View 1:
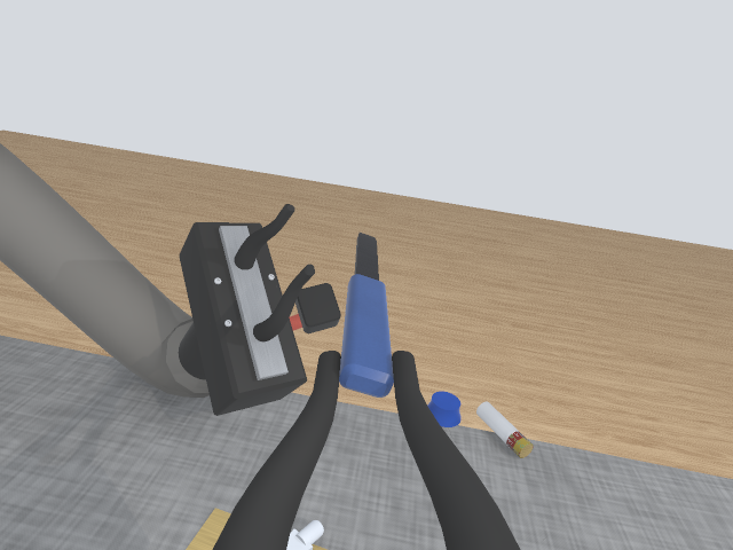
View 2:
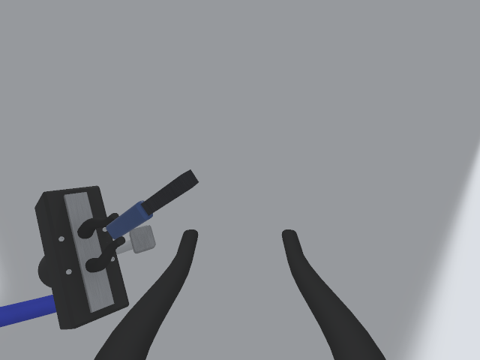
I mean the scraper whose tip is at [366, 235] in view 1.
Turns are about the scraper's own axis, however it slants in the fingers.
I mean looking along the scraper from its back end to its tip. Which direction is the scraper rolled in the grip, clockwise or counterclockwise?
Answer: clockwise
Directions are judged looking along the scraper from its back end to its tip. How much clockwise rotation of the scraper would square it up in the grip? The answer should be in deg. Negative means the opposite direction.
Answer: -20
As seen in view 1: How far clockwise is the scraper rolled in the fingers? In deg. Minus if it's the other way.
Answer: 20
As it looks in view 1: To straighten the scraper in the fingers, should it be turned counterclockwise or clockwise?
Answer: counterclockwise
